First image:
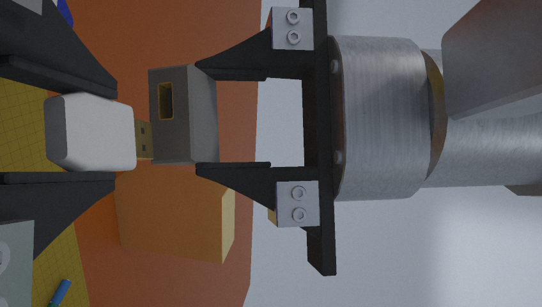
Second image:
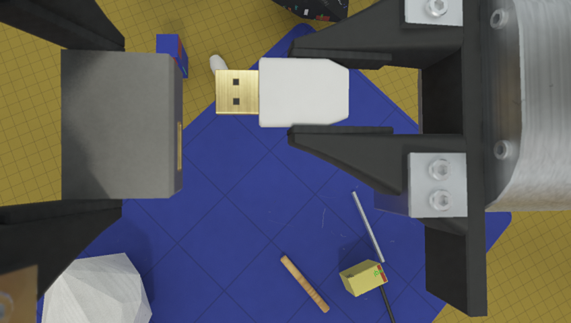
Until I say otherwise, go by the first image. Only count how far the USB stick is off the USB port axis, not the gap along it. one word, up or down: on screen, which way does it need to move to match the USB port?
up
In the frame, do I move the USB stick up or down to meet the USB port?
up
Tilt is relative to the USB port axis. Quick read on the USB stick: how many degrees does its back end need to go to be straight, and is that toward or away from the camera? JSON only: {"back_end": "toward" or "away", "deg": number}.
{"back_end": "away", "deg": 2}
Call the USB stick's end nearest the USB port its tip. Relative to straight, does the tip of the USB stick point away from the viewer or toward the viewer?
away
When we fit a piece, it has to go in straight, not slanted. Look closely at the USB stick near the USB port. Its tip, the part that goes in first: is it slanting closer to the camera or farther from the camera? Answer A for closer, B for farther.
B
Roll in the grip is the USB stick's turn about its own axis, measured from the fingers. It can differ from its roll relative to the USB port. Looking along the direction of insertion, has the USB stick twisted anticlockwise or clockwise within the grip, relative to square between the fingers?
anticlockwise
